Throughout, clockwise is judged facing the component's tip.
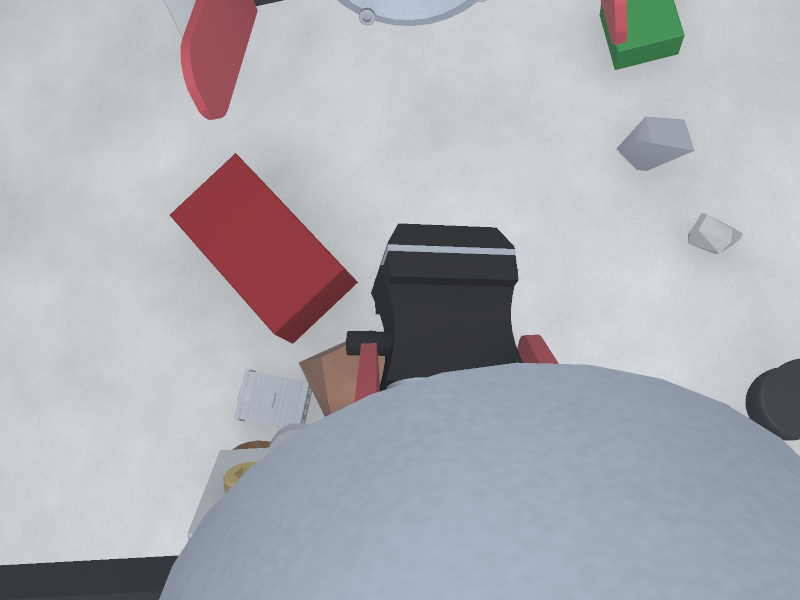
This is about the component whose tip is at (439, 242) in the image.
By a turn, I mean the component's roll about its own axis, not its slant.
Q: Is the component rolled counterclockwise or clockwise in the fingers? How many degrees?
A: Counterclockwise, 11°

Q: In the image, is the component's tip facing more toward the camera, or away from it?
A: Away
